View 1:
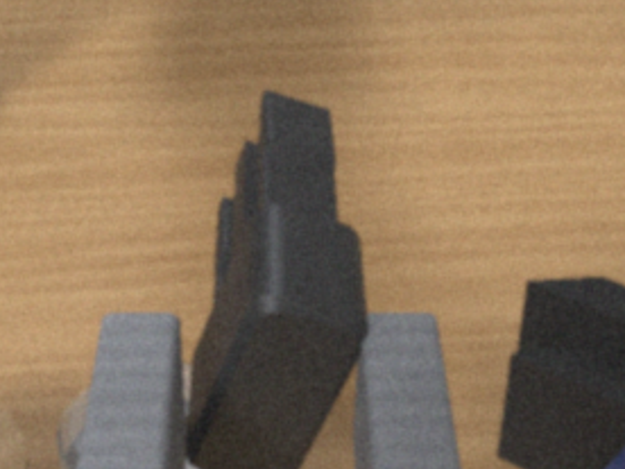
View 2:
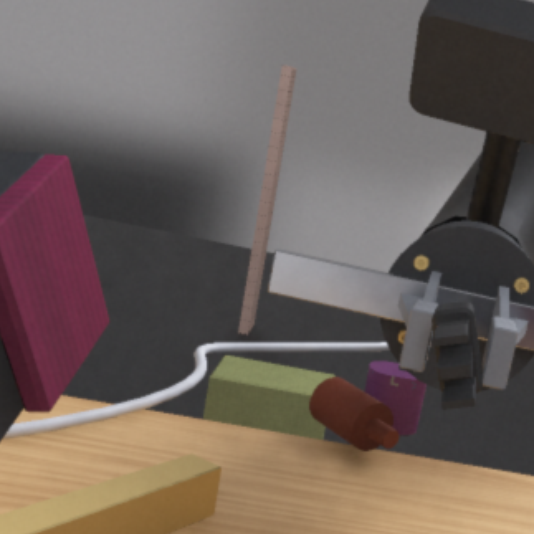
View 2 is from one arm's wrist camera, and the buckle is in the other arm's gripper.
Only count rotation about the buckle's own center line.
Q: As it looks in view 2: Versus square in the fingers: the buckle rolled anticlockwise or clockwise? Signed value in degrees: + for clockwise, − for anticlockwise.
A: -19
